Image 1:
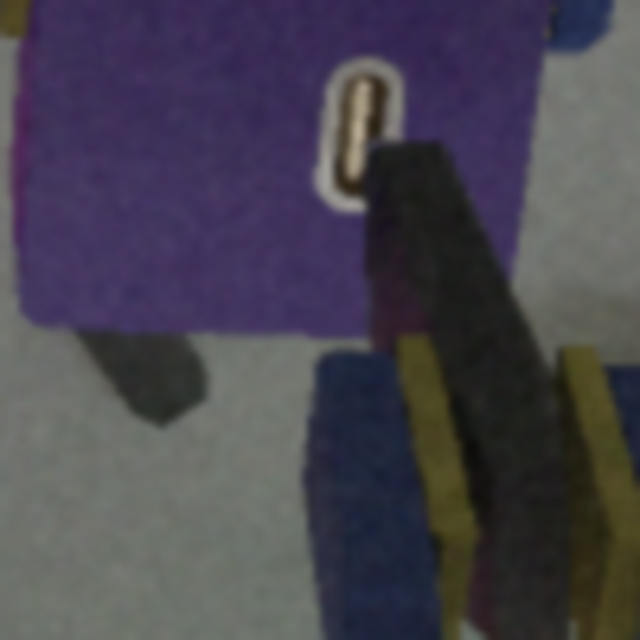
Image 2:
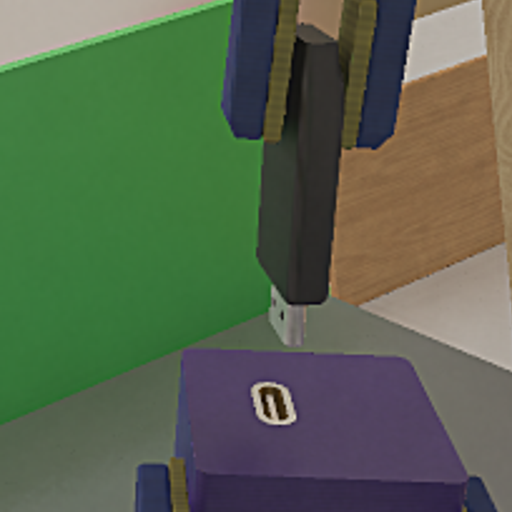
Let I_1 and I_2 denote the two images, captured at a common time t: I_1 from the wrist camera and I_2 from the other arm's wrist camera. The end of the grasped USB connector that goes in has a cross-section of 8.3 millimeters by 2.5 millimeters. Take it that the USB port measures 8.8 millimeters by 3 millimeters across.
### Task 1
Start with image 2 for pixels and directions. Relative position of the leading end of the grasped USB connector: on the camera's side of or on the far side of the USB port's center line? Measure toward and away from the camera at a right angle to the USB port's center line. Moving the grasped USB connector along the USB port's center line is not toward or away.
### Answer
camera's side

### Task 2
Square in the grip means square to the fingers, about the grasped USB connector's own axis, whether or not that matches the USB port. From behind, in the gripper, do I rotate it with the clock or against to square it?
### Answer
with

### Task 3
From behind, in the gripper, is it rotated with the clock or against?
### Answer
against

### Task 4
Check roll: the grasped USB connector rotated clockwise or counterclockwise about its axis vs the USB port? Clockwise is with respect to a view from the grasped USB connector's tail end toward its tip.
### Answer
counterclockwise

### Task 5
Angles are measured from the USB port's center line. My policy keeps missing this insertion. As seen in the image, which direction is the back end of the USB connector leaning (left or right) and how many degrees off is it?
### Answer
Left, 2 degrees

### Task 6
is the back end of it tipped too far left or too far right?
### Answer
left
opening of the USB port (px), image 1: (360, 135)
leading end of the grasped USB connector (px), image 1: (384, 197)
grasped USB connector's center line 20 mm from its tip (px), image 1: (457, 379)
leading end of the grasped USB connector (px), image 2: (286, 332)
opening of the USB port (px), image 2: (273, 403)
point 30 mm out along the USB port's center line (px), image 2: (299, 178)
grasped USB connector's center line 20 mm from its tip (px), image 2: (297, 176)
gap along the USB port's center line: 10.7 mm
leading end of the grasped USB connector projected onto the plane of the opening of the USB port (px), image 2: (277, 409)
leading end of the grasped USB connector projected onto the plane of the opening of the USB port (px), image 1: (357, 114)

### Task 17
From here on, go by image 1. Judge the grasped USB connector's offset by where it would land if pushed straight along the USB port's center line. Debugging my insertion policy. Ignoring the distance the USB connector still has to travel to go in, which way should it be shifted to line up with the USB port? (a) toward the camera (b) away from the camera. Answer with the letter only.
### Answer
b

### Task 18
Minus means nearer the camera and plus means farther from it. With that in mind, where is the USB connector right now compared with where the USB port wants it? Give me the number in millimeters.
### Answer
-1.4 mm

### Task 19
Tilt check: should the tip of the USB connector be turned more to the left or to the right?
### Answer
right
